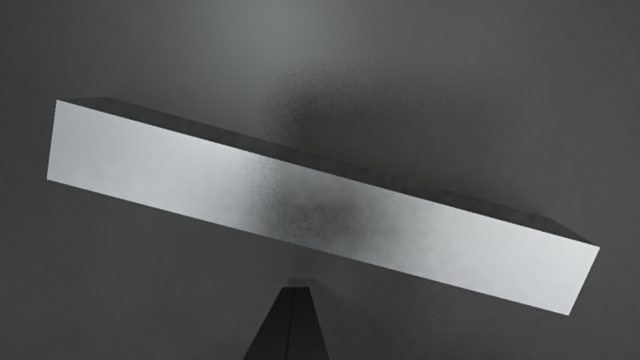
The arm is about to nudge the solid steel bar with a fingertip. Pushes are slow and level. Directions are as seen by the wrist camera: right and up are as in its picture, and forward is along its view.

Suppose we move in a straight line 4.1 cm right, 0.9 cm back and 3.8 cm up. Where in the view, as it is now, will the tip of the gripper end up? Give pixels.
[435, 172]

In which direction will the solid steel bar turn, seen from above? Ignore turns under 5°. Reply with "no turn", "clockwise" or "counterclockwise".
counterclockwise
